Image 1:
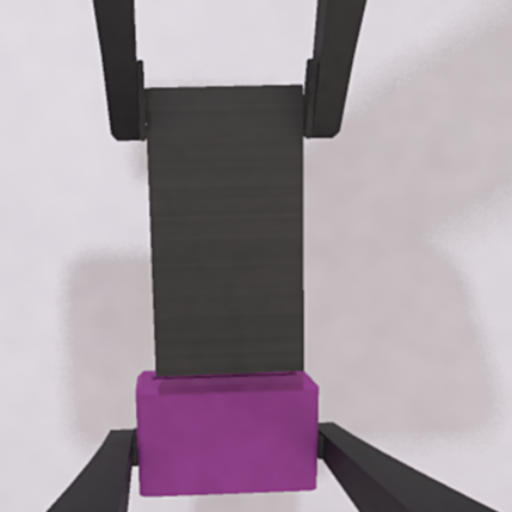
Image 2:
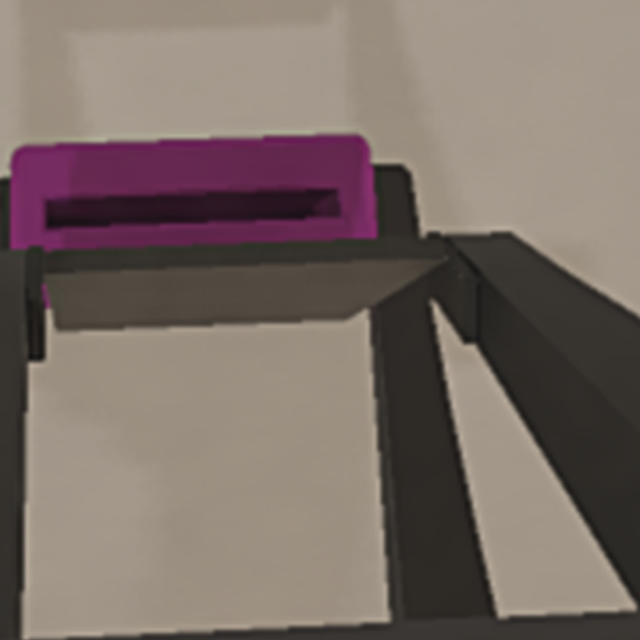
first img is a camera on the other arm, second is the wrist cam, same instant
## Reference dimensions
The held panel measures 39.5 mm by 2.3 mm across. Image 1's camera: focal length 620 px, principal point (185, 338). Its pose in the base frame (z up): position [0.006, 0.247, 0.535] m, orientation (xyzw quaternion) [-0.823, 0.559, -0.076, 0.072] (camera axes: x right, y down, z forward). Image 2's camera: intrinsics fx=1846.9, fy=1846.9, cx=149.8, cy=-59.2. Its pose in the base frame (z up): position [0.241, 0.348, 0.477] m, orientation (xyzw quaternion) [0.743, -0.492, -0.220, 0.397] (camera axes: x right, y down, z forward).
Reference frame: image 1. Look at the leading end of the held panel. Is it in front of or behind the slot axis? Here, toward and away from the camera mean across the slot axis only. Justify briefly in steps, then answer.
Leading end at (229, 373), slot at (223, 375)
Gap along the axis ≈ 4.6 mm
Pushed straight in, it lands at (229, 389)
Its miss has a component of 14.3 px toward the viewer
Scale that way ≈ 0.95 px/mm
Offset = 14.3 / 0.95 = 15.1 mm
So: In front
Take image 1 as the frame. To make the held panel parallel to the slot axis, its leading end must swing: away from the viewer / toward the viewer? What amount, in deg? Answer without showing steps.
Away, 3 degrees
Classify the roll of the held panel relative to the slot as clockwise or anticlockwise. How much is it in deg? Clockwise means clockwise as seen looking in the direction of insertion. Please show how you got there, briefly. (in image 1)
Across its leading end, its midline runs from (155, 375) to (303, 370)
Matched to the slot, that would run from (155, 375) to (303, 370)
So it's rolled about 0°
So: 0 degrees
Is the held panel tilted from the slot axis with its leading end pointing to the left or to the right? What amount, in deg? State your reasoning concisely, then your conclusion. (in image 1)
Leading end at (229, 373)
50 mm back along its center line: (225, 180)
If it were straight, that would be at (228, 179)
The difference has a component of 2.7 px to the left
At about 3.96 px/mm, that's 2.7 / 3.96 = 0.7 mm
Its tail end leans asin(0.7 / 50) = 1° that way, so its leading end points to the right
So: Right, 1 degree
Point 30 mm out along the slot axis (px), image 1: (222, 272)
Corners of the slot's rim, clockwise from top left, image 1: (152, 375), (292, 371), (295, 374), (152, 379)
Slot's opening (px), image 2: (193, 208)
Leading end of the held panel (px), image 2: (201, 318)
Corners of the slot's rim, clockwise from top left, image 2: (44, 198), (340, 187), (342, 217), (45, 228)
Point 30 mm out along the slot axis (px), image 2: (209, 186)
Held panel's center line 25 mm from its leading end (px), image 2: (213, 300)
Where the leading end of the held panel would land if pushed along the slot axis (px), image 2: (199, 319)
